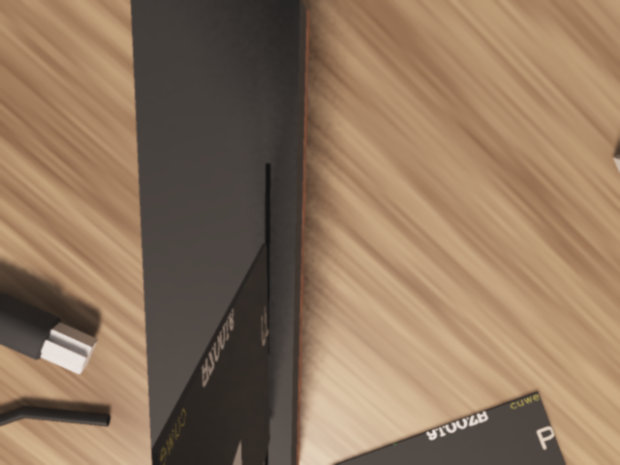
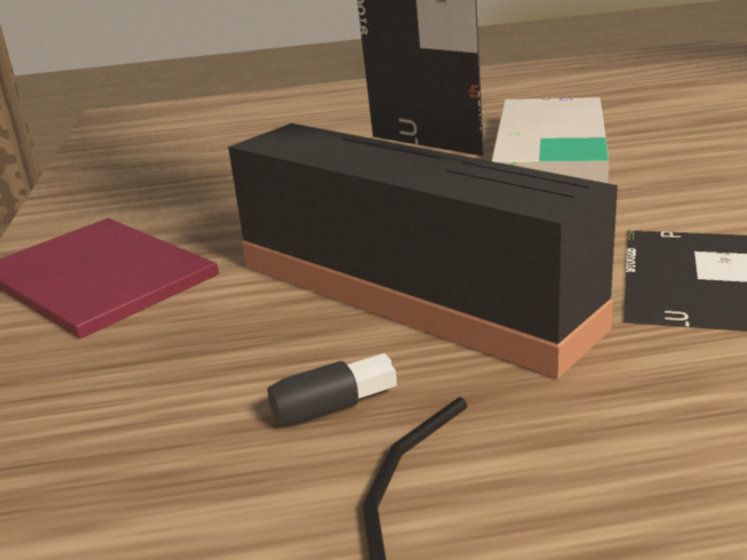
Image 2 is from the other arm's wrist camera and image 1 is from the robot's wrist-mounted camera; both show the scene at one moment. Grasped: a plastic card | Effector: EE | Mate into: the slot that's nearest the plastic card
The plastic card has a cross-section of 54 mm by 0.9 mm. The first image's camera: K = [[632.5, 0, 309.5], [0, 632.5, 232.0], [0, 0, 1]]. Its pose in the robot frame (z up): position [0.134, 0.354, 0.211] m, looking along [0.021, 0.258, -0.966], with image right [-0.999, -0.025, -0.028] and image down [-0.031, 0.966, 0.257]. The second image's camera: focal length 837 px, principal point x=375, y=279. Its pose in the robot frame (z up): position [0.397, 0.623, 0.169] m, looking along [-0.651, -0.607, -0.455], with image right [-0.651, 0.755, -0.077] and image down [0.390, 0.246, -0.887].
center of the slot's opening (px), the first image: x=267, y=270
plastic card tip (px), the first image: x=266, y=345
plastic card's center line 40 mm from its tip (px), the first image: x=237, y=433
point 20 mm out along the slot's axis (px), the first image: x=258, y=298
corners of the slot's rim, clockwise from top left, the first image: x=265, y=167, x=270, y=167, x=268, y=365, x=264, y=364
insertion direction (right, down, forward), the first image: [0.03, -0.26, 0.97]
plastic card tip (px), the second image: x=425, y=146
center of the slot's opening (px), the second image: x=389, y=148
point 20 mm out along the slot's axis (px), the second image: x=386, y=100
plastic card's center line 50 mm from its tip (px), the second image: x=415, y=17
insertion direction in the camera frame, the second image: [0.08, 0.89, 0.45]
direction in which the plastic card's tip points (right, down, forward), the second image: [0.11, 0.87, 0.48]
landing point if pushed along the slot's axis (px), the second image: x=426, y=155
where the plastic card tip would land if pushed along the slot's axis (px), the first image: x=268, y=339
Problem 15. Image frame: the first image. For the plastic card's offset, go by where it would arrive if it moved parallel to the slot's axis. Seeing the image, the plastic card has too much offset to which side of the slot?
The right
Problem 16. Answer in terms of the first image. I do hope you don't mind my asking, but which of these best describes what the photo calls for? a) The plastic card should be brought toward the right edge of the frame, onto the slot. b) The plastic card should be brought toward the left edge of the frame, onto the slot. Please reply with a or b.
b
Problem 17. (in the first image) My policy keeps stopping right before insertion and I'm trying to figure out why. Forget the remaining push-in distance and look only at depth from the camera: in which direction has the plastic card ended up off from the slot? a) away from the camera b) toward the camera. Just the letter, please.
a
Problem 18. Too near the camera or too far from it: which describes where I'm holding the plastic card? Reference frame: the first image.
Too far from it.
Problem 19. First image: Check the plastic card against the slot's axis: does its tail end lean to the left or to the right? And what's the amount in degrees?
left, 3°
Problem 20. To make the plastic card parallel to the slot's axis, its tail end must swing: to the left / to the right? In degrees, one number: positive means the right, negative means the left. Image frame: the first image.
3
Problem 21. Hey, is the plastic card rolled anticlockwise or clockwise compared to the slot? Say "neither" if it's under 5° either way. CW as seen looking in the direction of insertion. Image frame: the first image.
neither
